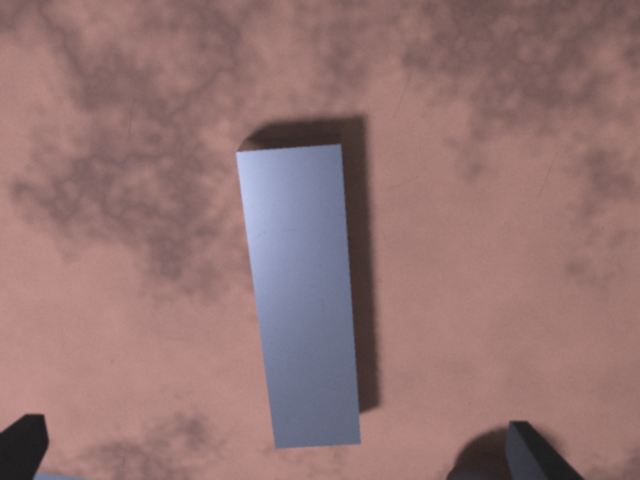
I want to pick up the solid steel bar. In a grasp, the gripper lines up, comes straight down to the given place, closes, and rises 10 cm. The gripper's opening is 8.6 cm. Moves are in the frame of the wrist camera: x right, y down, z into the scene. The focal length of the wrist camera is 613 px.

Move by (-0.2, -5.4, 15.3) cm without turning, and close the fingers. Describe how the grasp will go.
It swings in the fingers, since they grip too far from its center of mass.

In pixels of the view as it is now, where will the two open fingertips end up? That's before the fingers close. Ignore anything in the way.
(198, 196) and (395, 198)

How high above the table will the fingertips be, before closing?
1.2 cm

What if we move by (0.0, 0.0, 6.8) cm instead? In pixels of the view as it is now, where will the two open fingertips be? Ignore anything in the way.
(148, 358) and (437, 361)

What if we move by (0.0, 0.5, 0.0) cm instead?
(47, 455) and (507, 462)

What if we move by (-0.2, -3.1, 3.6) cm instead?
(105, 258) and (456, 262)

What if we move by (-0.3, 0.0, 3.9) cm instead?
(104, 380) and (447, 384)

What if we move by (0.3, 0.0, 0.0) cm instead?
(61, 427) and (521, 434)
